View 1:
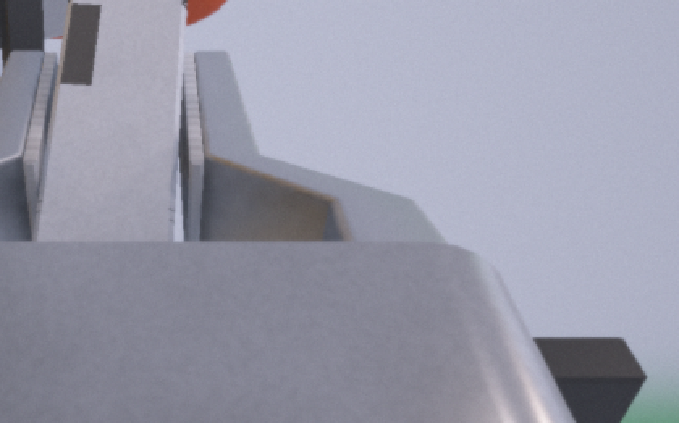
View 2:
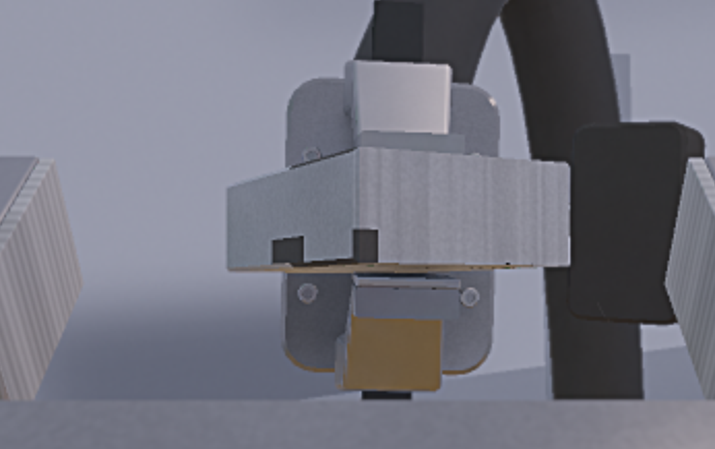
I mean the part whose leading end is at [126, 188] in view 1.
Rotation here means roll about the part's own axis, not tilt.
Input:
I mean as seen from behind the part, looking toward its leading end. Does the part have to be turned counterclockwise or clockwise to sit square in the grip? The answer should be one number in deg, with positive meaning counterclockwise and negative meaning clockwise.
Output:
4
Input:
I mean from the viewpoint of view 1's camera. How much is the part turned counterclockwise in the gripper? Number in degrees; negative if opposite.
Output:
-4
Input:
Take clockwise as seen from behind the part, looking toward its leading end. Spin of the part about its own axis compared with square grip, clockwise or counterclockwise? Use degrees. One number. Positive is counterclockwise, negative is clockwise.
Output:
-4
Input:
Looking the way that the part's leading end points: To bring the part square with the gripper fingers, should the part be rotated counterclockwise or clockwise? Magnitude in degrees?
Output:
counterclockwise, 4°
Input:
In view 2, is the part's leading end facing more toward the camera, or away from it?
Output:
toward
